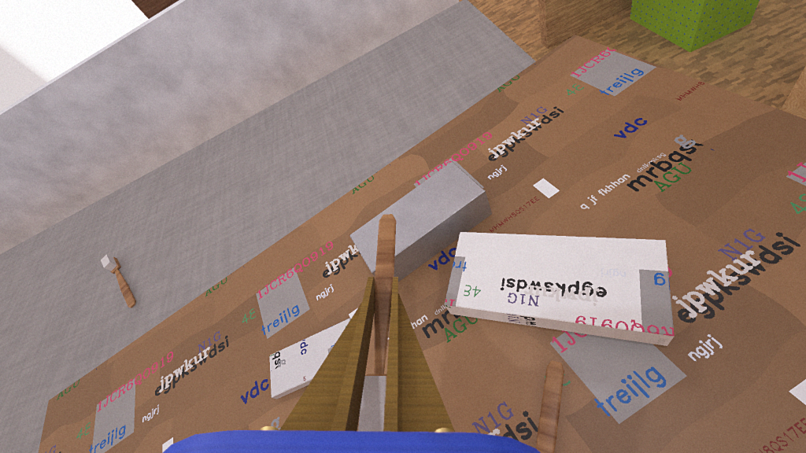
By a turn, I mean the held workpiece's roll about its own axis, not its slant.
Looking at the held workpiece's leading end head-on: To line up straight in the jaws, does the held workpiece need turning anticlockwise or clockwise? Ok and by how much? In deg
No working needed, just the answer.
Anticlockwise, 6 degrees

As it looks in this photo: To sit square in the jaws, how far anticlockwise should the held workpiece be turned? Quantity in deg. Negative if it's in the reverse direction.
-6
